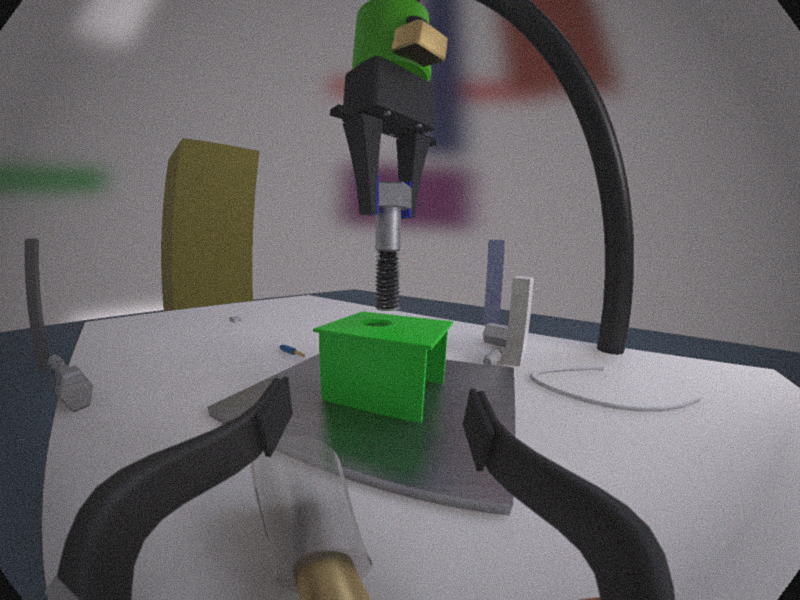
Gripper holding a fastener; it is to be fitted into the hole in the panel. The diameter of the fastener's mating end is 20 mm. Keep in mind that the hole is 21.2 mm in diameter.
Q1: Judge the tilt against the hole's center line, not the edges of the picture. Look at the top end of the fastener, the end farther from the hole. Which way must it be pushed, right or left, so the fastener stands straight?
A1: Right
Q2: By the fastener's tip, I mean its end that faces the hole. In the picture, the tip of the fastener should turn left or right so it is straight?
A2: left
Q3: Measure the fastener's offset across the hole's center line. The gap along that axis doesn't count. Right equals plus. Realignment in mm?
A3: -8.6 mm
